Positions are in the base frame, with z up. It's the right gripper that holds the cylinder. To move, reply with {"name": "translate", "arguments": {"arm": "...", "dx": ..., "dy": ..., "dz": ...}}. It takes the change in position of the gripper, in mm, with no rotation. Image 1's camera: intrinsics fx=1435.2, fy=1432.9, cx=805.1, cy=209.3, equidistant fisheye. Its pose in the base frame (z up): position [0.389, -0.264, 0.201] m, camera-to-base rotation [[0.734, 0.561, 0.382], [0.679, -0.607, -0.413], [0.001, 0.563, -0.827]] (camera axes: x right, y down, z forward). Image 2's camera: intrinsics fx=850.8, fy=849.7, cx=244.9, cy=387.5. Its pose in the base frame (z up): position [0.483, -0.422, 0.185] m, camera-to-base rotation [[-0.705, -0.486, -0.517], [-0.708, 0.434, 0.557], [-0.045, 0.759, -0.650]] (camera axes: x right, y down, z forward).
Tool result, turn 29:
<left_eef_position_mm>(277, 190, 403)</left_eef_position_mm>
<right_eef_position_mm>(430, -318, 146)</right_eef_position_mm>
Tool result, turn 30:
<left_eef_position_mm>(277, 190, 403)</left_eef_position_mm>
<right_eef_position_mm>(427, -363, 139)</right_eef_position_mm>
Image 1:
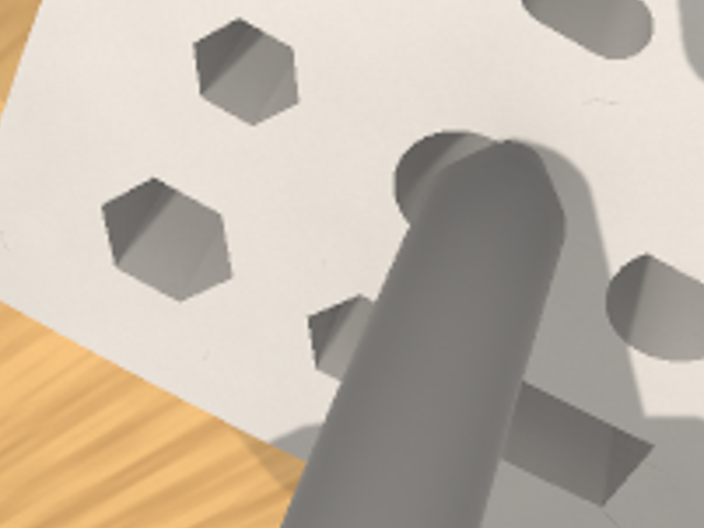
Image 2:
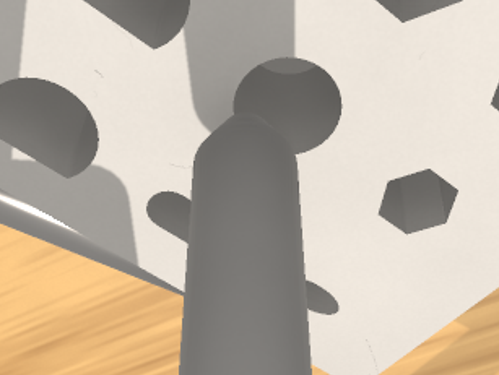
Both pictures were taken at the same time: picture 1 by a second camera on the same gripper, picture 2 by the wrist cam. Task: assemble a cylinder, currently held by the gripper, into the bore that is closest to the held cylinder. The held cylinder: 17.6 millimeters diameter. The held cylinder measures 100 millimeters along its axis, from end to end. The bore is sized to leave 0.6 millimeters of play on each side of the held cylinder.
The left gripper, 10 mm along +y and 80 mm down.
{"name": "translate", "arguments": {"arm": "left", "dx": 0, "dy": 10, "dz": -80}}

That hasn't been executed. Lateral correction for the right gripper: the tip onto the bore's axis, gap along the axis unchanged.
{"name": "translate", "arguments": {"arm": "right", "dx": -2, "dy": -8, "dz": 0}}
